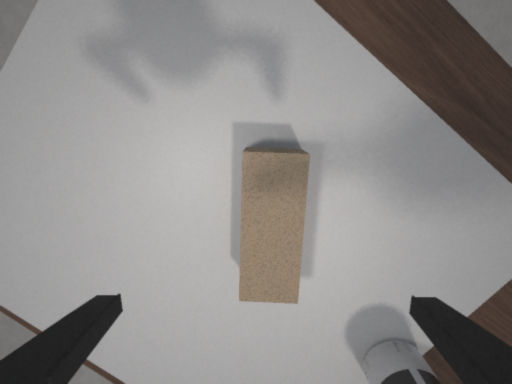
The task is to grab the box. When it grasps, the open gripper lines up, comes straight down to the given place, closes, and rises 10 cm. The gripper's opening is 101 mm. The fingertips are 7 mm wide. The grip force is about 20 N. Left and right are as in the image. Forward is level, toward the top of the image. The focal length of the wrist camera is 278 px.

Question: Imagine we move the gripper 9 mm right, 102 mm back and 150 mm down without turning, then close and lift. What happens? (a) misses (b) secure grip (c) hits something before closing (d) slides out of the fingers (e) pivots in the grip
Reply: a
